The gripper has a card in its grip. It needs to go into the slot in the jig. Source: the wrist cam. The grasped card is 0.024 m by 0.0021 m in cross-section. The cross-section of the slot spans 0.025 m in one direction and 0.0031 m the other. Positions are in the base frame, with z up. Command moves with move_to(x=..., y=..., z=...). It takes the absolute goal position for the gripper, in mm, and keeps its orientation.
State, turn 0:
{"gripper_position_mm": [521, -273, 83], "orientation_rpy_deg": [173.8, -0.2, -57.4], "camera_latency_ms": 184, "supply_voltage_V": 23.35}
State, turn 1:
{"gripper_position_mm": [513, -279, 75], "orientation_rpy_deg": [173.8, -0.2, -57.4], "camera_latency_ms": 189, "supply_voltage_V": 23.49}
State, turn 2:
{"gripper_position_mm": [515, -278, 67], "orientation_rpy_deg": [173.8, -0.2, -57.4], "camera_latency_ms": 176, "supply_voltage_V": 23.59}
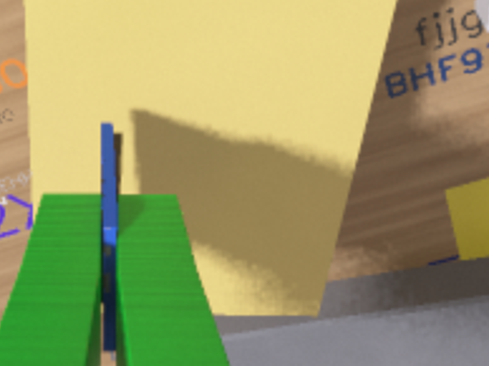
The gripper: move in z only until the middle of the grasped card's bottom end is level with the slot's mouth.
move_to(x=515, y=-278, z=57)
